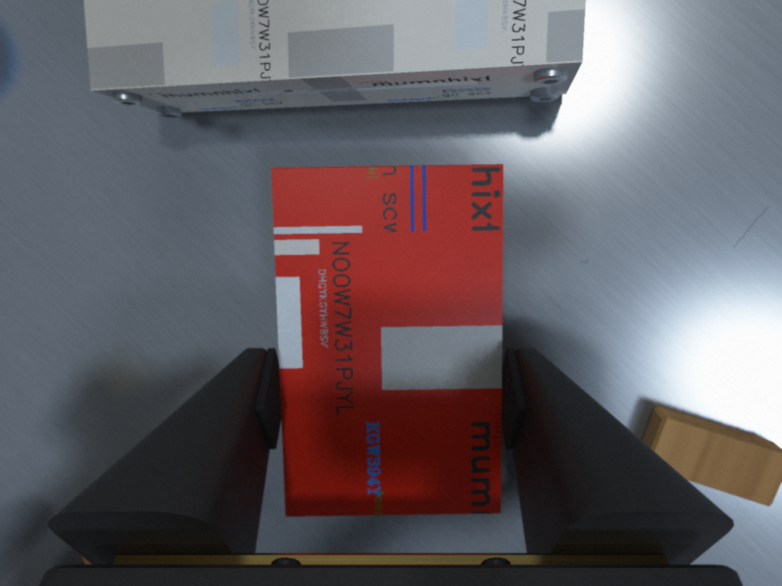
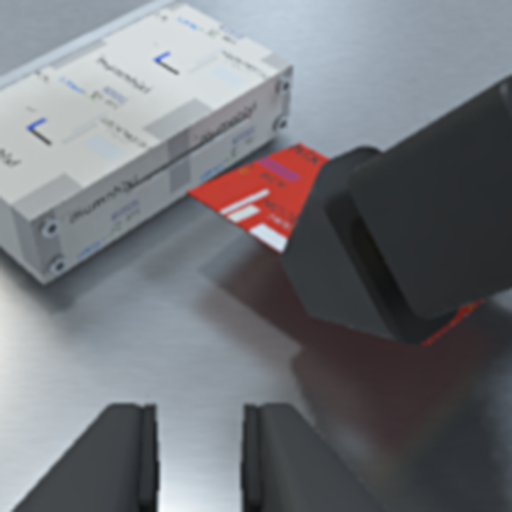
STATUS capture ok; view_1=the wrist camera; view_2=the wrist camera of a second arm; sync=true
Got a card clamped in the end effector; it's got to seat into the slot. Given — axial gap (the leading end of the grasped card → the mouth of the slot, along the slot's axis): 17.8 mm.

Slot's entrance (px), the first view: [356, 88]
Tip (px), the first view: [387, 166]
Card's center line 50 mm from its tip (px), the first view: [390, 375]
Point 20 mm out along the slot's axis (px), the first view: [356, 176]
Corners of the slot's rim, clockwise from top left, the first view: [247, 93], [473, 81], [474, 83], [250, 95]
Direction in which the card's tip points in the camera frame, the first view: [-0.02, -0.99, -0.11]
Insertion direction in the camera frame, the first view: [0.00, -0.99, -0.14]
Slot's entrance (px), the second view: [190, 152]
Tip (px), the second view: [245, 166]
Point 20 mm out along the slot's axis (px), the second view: [234, 181]
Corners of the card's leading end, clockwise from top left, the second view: [189, 189], [296, 143], [296, 145], [189, 192]
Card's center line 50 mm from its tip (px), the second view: [372, 240]
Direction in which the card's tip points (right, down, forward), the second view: [-0.71, -0.51, 0.49]
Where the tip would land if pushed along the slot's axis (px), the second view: [207, 141]
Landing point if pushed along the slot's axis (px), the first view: [387, 86]
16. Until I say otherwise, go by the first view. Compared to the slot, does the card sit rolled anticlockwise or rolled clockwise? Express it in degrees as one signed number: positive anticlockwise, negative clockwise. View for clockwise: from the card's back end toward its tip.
-12.3
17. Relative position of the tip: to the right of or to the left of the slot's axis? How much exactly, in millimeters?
Right, 7.2 mm
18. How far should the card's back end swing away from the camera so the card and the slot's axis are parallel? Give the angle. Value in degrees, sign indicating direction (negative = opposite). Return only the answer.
2.0
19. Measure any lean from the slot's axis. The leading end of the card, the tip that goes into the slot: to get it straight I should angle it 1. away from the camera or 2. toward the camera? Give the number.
2
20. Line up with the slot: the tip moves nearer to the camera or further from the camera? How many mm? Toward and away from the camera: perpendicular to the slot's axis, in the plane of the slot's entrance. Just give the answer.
Further, 2.4 mm
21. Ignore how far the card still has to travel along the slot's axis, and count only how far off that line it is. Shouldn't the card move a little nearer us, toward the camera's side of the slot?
No
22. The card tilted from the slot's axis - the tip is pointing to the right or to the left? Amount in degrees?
Left, 1.0 deg
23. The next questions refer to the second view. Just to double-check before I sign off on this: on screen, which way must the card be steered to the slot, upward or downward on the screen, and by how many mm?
Downward, 6.1 mm
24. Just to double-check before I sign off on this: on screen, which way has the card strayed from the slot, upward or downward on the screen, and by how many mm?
Upward, 6.1 mm
